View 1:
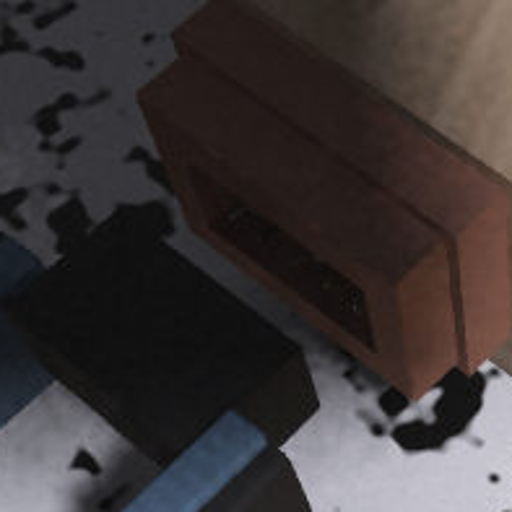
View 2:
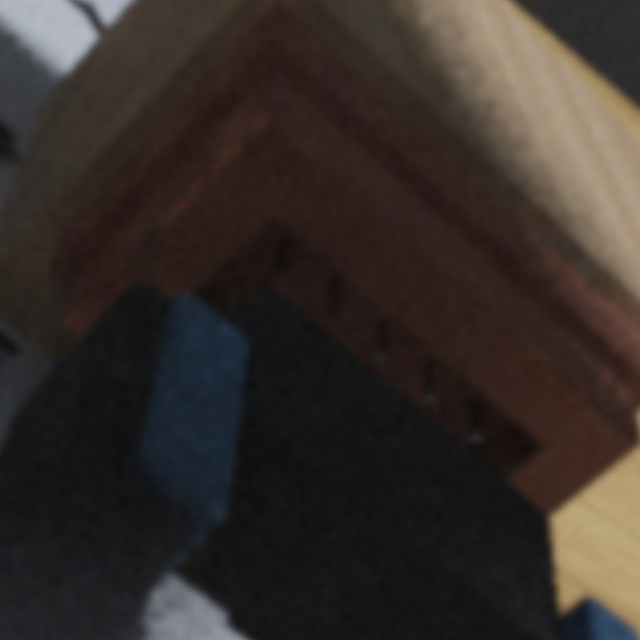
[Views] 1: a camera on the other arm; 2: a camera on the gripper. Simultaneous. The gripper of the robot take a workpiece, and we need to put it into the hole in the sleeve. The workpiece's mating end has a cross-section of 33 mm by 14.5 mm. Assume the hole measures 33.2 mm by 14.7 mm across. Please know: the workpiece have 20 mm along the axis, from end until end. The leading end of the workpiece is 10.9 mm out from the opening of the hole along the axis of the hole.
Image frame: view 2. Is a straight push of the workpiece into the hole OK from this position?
Yes. It's lined up and straight, so guide it straight in.
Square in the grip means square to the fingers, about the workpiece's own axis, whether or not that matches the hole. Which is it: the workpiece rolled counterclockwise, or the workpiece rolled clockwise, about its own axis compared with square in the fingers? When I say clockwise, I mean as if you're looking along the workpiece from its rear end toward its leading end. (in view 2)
Clockwise
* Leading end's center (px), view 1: [223, 308]
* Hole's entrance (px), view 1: [280, 256]
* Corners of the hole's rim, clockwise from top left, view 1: [180, 153], [363, 290], [377, 354], [207, 226]
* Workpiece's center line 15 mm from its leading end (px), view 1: [140, 383]
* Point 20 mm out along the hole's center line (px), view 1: [173, 353]
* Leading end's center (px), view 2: [355, 454]
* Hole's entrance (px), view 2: [357, 387]
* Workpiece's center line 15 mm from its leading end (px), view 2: [350, 559]
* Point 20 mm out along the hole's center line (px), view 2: [351, 516]
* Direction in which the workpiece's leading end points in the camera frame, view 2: [0.02, -0.61, 0.79]
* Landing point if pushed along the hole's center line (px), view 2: [358, 387]
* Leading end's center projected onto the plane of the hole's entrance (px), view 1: [280, 256]
